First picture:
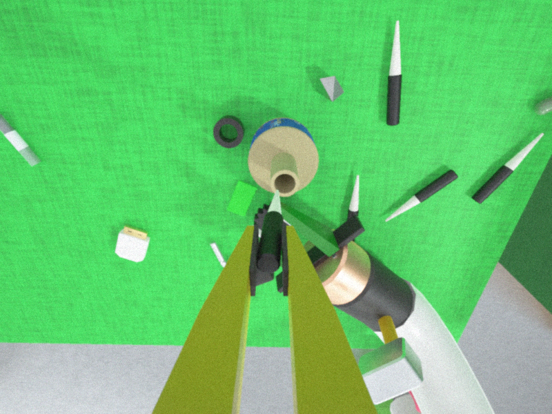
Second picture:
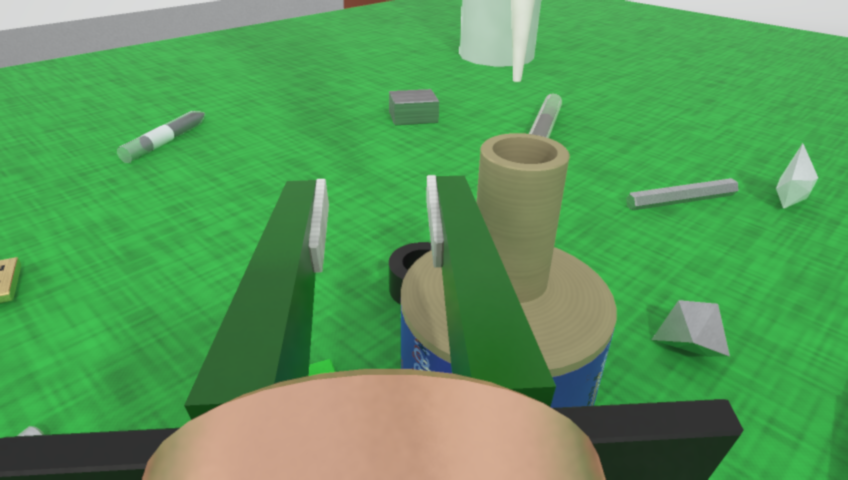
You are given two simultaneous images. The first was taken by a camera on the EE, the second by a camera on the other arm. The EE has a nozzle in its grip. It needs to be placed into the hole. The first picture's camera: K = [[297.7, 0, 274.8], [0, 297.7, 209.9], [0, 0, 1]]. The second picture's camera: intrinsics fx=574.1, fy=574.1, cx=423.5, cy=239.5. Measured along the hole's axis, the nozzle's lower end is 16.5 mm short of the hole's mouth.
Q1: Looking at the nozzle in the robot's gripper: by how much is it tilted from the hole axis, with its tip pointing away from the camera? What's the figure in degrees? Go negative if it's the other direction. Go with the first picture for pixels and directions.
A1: 2

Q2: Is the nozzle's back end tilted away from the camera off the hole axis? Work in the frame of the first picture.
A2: No

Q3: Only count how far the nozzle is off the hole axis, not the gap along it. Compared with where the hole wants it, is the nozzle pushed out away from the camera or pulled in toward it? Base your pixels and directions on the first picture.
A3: Pulled in

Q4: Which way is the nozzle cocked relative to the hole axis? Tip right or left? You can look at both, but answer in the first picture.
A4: Right

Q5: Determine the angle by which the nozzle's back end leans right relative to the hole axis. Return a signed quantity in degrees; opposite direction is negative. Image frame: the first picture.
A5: -3

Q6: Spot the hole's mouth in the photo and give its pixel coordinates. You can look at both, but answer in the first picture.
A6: [284, 183]

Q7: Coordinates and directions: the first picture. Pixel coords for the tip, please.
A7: [277, 191]

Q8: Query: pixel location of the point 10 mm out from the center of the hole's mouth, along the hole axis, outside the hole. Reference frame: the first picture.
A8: [285, 189]

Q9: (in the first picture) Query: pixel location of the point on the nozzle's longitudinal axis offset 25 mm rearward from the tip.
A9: [275, 206]

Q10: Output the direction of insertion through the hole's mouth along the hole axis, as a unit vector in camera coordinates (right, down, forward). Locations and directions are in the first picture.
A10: [0.00, -0.49, 0.87]

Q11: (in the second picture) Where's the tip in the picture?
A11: [517, 80]

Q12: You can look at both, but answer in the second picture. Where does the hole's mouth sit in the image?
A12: [524, 150]

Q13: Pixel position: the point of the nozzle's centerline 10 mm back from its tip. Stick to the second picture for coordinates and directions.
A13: [520, 39]

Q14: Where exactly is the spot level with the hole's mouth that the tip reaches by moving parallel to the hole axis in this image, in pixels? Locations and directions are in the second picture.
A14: [510, 141]

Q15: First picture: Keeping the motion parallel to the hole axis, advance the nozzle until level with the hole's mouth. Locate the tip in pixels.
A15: [277, 181]

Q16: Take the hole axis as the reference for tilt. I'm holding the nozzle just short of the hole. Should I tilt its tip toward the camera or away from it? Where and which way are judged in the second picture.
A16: Away from the camera.

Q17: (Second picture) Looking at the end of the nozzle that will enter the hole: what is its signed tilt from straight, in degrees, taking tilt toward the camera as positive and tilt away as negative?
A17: 3°
